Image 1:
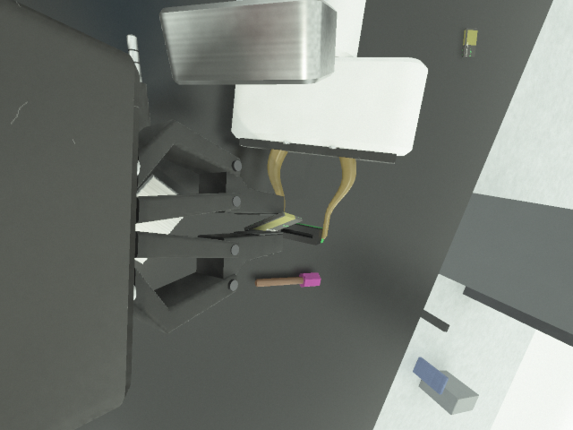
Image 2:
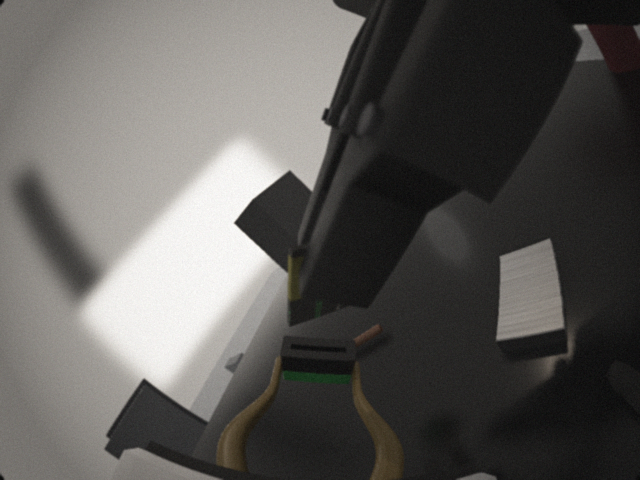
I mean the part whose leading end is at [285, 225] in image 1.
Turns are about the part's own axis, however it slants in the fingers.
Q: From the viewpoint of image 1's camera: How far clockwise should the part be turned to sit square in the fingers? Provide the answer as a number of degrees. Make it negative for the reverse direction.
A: 23
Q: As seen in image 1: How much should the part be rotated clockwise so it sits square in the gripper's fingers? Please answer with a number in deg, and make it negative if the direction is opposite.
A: 23
